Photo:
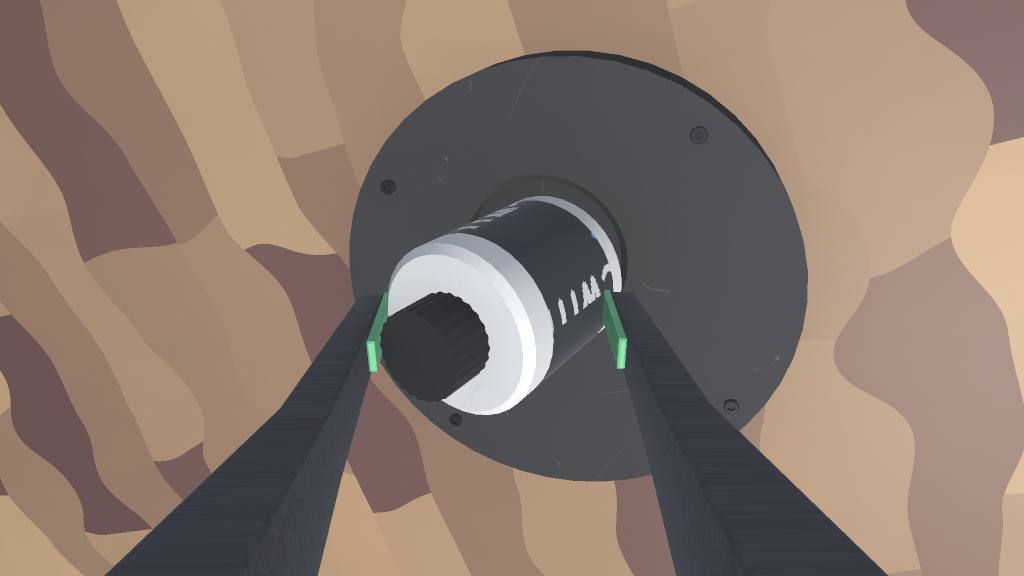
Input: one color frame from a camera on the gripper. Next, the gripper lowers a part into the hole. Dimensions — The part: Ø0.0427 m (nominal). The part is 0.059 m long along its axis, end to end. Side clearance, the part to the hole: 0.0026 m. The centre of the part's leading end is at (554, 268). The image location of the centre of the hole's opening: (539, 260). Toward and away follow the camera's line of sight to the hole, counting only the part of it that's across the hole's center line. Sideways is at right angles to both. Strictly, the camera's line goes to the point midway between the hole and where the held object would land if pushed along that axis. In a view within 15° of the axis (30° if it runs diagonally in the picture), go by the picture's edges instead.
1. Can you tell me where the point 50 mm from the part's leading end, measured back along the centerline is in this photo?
(442, 341)
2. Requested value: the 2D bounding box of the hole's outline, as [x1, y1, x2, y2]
[463, 181, 620, 331]
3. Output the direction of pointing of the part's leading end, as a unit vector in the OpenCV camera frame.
[0.55, -0.35, 0.76]
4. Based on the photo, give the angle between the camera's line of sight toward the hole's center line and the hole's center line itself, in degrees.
24.7 degrees
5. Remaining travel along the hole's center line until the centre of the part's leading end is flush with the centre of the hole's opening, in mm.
11.0 mm
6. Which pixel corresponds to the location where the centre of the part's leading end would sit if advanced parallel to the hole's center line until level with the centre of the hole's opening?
(561, 254)
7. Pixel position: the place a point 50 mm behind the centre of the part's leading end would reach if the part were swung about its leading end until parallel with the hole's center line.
(511, 357)
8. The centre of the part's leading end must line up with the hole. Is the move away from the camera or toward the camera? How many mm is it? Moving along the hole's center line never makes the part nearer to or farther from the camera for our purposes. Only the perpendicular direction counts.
Away, 4.8 mm
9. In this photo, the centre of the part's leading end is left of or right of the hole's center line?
Right
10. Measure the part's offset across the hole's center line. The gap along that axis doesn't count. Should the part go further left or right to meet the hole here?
left
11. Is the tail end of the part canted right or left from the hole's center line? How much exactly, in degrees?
Left, 17.8 degrees
